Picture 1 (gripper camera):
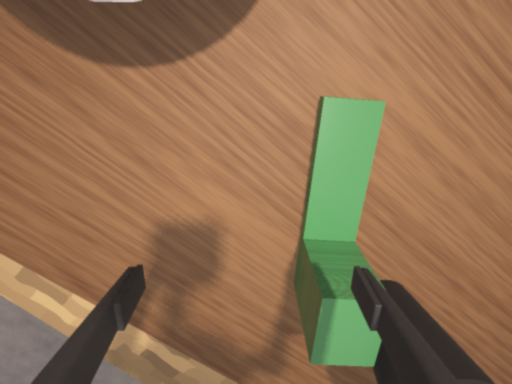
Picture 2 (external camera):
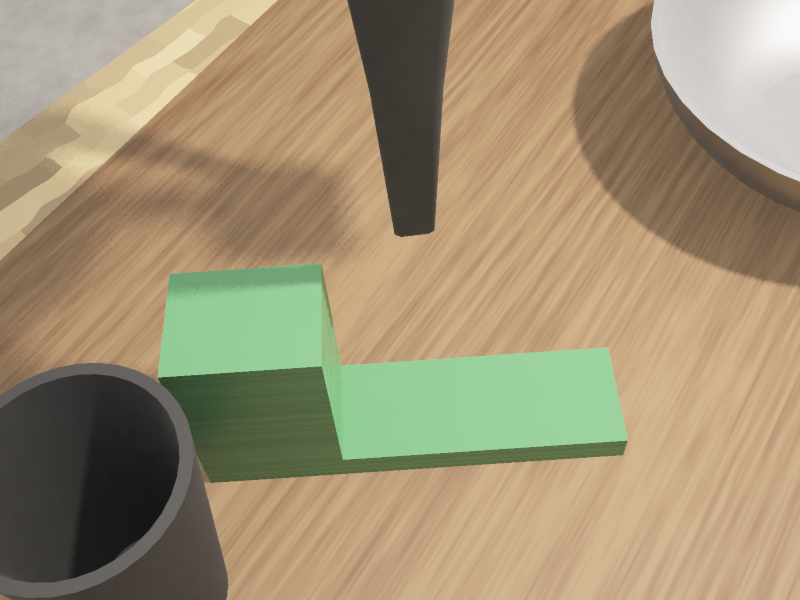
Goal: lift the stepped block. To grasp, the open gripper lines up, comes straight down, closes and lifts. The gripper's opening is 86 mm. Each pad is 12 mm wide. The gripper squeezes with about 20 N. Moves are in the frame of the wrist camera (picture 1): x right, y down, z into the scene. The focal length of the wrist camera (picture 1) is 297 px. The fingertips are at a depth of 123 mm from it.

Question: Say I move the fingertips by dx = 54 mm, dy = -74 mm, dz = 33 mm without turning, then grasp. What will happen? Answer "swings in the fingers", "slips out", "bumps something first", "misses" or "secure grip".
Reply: misses

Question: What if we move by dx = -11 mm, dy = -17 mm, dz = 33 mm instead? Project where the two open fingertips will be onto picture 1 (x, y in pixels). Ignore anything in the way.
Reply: (148, 224) and (311, 226)

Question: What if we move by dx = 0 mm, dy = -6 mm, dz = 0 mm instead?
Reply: (144, 261) and (351, 263)

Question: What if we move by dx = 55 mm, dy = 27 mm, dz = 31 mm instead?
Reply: (273, 311) and (437, 312)
